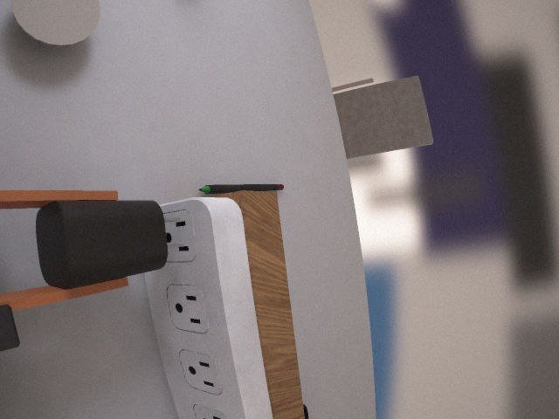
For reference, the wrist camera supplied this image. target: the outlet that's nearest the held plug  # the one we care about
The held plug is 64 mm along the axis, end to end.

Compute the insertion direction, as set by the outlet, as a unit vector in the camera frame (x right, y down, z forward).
[0.46, -0.03, 0.89]
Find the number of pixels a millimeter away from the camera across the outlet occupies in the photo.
1.3
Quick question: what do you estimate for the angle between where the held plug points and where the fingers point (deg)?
1
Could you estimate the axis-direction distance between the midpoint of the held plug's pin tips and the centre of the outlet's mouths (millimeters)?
4.7
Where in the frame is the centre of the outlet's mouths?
[175, 237]
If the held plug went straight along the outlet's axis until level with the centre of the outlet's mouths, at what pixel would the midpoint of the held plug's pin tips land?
[177, 232]
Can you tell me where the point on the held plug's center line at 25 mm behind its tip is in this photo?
[131, 237]
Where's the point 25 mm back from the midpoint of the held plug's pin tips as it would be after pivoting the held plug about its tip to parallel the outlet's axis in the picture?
[131, 237]
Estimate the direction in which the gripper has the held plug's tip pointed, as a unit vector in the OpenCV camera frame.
[0.46, -0.03, 0.89]
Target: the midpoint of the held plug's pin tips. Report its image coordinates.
[171, 232]
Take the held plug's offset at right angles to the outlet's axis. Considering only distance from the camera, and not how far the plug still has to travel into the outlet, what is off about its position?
It is too close to the camera
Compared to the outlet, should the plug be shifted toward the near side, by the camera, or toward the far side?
Toward the far side, 2.3 mm.
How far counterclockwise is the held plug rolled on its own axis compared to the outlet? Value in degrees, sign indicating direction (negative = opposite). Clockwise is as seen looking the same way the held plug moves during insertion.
0
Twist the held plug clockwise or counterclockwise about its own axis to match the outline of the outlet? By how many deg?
0 degrees
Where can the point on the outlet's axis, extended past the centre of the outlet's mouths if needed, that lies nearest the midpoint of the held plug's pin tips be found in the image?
[168, 237]
